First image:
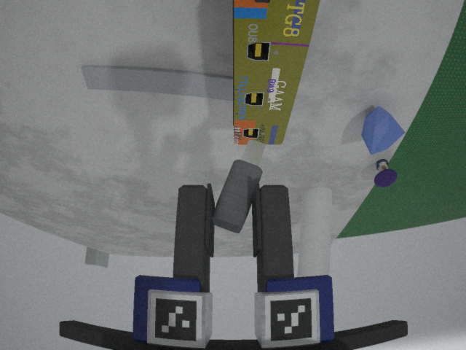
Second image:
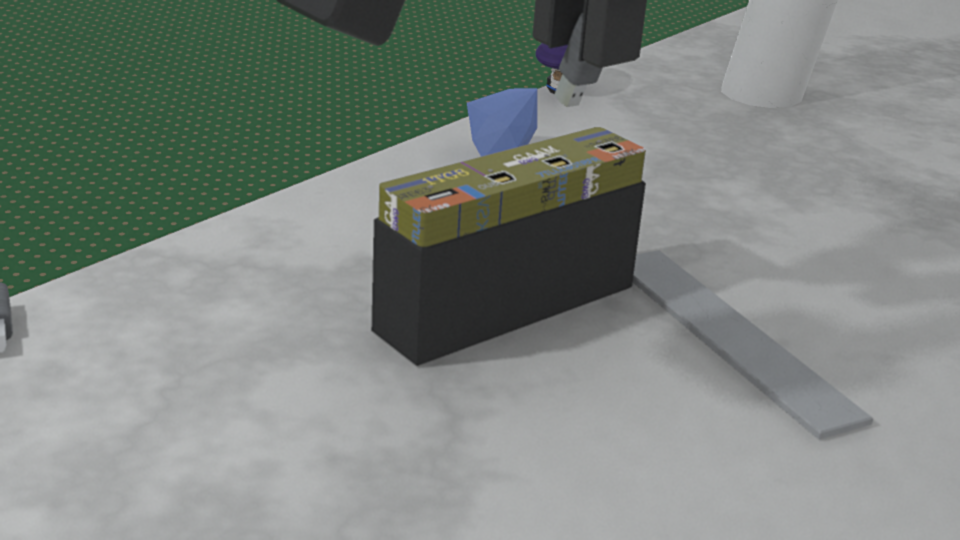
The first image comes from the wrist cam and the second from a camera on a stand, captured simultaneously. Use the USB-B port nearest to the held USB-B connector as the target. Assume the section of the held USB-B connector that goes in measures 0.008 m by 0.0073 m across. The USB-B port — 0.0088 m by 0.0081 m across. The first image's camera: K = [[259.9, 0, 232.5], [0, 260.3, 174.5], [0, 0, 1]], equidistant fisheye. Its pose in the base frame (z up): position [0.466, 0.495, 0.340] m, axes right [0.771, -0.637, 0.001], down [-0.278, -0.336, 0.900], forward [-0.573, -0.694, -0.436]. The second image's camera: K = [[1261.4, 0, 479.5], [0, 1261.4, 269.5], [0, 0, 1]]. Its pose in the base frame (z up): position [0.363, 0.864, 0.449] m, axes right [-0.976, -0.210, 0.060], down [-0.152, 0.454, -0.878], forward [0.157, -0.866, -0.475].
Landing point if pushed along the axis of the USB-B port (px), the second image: (561, 161)
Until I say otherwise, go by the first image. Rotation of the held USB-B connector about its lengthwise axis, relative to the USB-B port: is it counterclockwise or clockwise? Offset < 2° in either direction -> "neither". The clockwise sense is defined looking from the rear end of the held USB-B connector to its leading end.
Clockwise
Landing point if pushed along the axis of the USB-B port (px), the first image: (253, 101)
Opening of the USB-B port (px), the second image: (558, 162)
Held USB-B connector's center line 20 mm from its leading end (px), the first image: (240, 187)
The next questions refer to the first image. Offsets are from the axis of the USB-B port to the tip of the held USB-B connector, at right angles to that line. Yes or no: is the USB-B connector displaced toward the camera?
No
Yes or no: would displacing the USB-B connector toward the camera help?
Yes
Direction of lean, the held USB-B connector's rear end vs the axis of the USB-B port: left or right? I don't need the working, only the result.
Left
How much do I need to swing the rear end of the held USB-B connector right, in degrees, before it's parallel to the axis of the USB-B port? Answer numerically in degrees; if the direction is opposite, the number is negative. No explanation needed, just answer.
19.8
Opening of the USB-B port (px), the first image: (254, 99)
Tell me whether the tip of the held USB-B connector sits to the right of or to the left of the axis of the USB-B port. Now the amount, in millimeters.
0.3 mm left
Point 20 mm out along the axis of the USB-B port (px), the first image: (256, 133)
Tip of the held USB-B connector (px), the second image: (567, 100)
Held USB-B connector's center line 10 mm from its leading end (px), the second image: (576, 79)
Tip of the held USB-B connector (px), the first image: (256, 145)
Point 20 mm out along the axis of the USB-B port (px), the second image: (562, 113)
